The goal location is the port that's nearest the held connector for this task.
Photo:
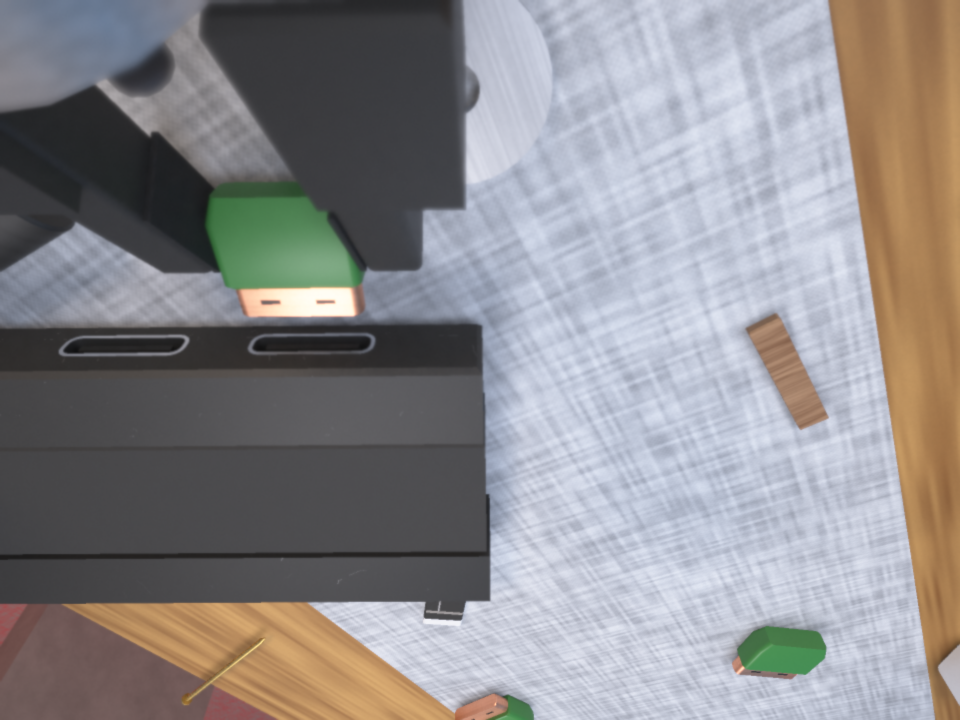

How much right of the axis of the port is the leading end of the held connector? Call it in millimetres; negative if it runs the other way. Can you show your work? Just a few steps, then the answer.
Leading end at (304, 309), port at (312, 343)
Gap along the axis ≈ 10.1 mm
Pushed straight in, it lands at (312, 343)
Its miss has a component of 0.6 px right
Scale that way ≈ 4.15 px/mm
Offset = 0.6 / 4.15 = 0.1 mm
=> +0.1

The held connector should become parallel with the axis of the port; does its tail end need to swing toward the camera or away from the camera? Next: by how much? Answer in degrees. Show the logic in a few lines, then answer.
If it were straight, the held connector would be seen about 59° from end-on
It's seen about 58° from end-on
Its tail end leans 59 - 58 = 1° toward the camera, so its leading end points away from the camera
=> away, 1 deg

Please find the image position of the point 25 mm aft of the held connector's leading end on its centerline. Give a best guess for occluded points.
(281, 211)

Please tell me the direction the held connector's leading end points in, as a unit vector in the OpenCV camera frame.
[0.01, 0.78, 0.63]
